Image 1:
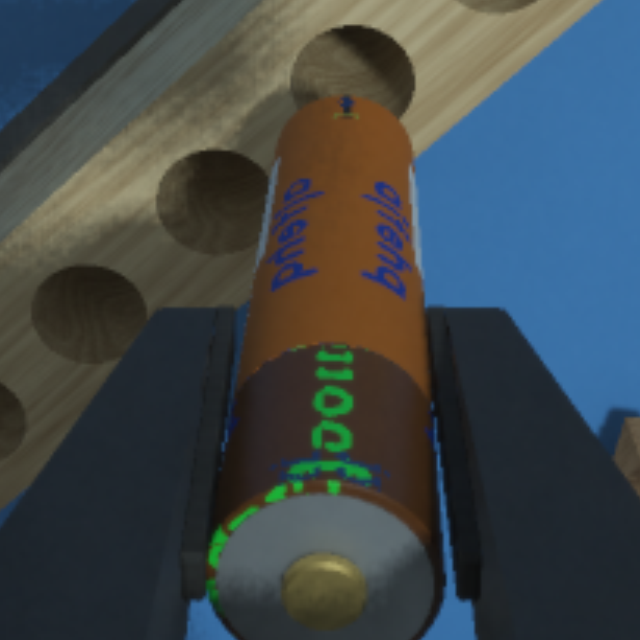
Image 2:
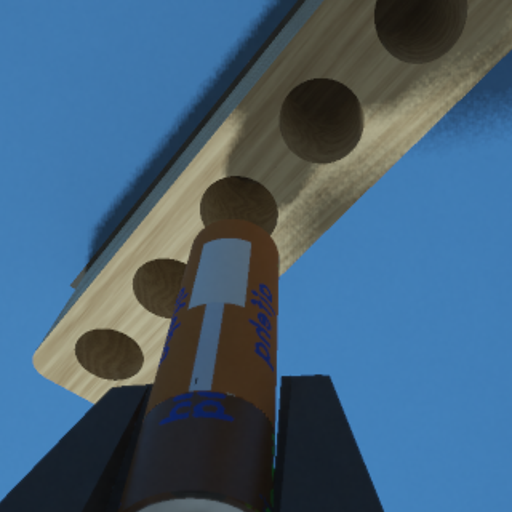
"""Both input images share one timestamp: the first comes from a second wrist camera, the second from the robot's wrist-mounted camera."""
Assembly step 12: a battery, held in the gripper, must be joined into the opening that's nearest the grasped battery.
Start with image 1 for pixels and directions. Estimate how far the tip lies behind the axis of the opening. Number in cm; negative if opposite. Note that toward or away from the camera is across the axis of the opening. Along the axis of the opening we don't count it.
-0.01
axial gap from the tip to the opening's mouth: 2.19 cm
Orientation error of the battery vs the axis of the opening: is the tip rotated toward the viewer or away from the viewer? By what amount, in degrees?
away, 1°
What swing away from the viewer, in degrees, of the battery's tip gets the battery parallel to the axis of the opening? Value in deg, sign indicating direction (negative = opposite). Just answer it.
-1
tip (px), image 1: [344, 157]
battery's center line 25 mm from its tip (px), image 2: [224, 330]
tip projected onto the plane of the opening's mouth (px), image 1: [342, 82]
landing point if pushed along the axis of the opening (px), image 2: [245, 212]
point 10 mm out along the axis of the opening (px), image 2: [234, 232]
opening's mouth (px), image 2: [239, 213]
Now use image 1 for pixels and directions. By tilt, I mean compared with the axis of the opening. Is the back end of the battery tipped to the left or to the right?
left
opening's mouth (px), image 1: [352, 82]
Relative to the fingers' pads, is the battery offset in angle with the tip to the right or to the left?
right
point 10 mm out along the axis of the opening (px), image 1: [354, 114]
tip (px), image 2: [235, 257]
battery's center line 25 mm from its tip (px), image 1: [339, 270]
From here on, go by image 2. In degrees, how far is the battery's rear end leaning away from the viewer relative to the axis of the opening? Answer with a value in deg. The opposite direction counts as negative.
1
